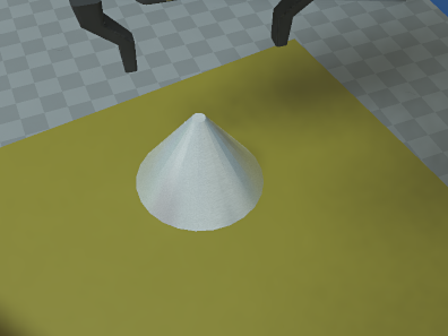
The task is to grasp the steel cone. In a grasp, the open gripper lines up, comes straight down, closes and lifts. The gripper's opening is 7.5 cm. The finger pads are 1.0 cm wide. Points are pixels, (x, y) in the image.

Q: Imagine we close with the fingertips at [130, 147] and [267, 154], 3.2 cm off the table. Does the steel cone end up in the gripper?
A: No
